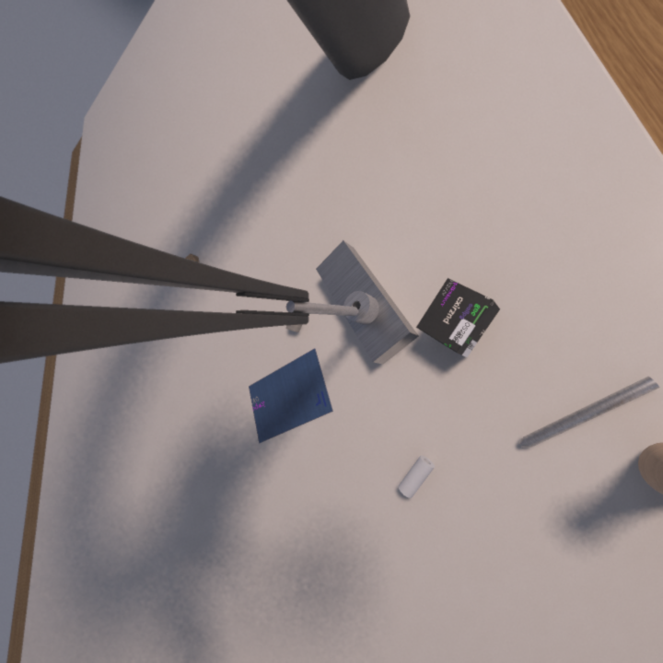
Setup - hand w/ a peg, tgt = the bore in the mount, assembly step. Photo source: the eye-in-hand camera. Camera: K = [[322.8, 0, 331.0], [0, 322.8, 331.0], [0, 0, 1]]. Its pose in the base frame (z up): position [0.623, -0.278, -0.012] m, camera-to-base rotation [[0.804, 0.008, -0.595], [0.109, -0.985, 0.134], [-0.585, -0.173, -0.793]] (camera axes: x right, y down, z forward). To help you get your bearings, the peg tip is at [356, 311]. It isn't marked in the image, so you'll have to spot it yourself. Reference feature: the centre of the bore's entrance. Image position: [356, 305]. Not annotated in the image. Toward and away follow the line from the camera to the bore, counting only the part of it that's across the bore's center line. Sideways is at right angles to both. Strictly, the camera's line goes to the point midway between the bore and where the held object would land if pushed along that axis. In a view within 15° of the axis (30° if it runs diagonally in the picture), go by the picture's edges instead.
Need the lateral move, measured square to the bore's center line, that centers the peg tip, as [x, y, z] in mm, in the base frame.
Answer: [-1.9, 4.4, 0.0]
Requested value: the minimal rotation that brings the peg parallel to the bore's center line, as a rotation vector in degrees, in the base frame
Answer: [-11, -1, 0]
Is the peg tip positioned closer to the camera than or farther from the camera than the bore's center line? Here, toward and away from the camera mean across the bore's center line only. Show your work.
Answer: Tip at [356, 311], bore at [356, 305]
Gap along the axis ≈ 1.5 mm
Pushed straight in, it lands at [358, 312]
Its miss has a component of 4.2 px closer to the camera
Scale that way ≈ 1.22 px/mm
Offset = 4.2 / 1.22 = 3.4 mm
Answer: Closer
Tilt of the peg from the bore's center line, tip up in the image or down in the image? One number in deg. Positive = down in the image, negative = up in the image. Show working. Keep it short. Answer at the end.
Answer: Tip at [356, 311]
50 mm back along its center line: [308, 308]
If it were straight, that would be at [308, 291]
The difference has a component of 15.4 px down in the image
At about 1.85 px/mm, that's 15.4 / 1.85 = 8.3 mm
Its rear end leans asin(8.3 / 50) = 10° that way, so its tip points up in the image
Answer: -10
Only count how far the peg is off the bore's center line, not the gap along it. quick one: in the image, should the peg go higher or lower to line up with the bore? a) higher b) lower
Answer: a
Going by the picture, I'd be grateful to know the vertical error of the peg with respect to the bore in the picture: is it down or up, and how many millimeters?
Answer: Down, 3.4 mm
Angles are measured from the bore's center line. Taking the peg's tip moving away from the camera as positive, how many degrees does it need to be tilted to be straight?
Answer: -5°
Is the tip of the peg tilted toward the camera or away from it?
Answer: away
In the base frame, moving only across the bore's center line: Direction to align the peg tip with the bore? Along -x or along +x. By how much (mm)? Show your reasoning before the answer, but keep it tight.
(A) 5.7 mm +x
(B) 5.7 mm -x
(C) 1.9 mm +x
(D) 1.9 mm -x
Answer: Move down in the image ≈ -3.4 mm, along [-0.37, -0.93, 0.00]
Move farther from the camera ≈ 3.4 mm, along [-0.93, 0.37, 0.00]
x: -3.4 × -0.37 + 3.4 × -0.93 = -1.9 mm
Answer: D
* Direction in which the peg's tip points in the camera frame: [0.59, -0.01, 0.81]
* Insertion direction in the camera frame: [0.58, 0.17, 0.79]
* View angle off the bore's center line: 35 degrees
